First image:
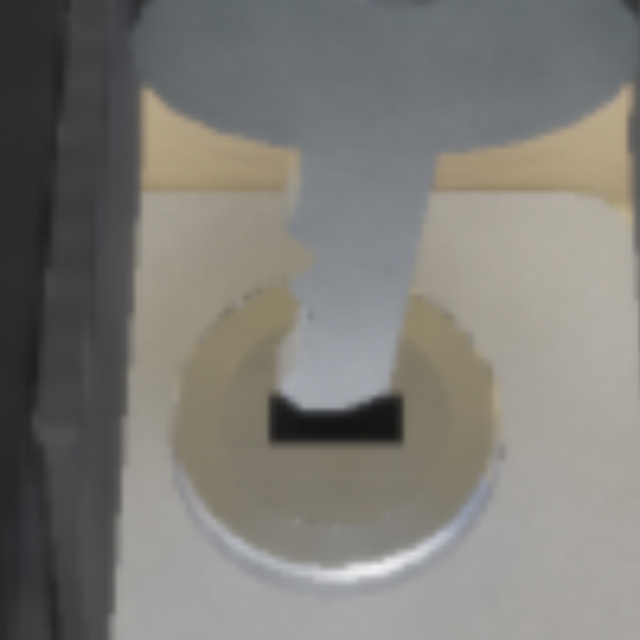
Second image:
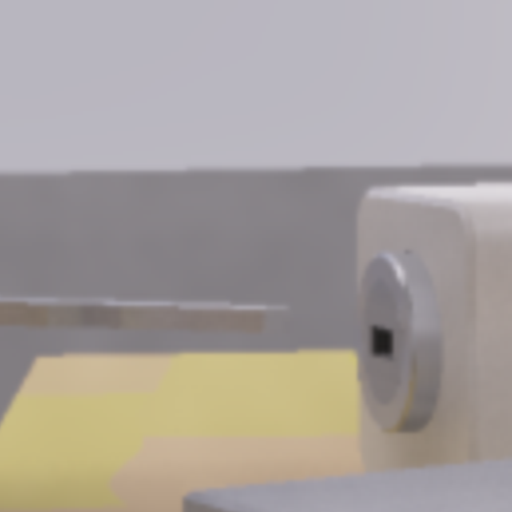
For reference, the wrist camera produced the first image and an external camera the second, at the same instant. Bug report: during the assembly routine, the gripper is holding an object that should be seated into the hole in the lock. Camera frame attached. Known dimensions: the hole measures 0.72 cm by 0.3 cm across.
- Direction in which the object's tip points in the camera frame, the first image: [-0.08, 0.43, 0.90]

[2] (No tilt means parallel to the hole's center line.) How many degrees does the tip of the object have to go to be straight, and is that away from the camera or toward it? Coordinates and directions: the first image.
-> 4°, toward the camera

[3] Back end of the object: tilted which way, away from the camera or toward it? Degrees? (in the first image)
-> Toward the camera, 4°
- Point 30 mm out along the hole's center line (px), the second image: (84, 356)
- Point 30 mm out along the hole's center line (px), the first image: (328, 163)
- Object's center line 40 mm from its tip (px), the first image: (378, 62)
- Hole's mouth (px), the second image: (382, 342)
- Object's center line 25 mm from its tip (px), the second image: (31, 312)

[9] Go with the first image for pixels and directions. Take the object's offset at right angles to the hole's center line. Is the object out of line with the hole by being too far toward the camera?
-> Yes

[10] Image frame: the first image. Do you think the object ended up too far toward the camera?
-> Yes

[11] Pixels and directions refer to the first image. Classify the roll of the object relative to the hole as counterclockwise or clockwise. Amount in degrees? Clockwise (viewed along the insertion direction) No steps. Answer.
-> 0°
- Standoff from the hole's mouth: 9.9 mm
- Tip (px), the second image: (288, 320)
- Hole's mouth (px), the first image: (335, 419)

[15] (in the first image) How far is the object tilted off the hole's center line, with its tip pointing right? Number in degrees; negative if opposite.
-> -4

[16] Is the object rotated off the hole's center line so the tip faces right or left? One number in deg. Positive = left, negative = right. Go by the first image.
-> 4
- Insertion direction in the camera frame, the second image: [0.92, -0.03, 0.38]
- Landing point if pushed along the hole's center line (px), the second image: (384, 316)
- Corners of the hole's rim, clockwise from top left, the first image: (269, 393), (402, 393), (402, 445), (268, 445)
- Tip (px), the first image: (320, 389)
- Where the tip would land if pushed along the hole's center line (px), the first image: (323, 465)

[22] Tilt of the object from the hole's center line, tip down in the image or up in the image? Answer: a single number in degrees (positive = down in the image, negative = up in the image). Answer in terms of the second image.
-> 4
